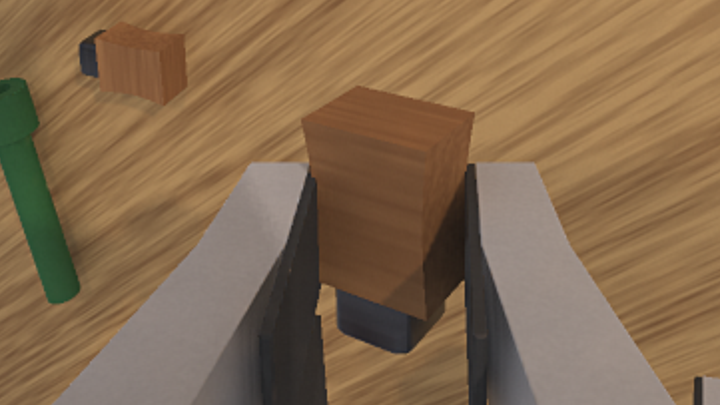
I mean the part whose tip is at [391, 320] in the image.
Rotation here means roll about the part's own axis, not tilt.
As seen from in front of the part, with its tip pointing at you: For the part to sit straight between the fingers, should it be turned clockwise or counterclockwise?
Clockwise
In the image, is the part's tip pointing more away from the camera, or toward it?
Away
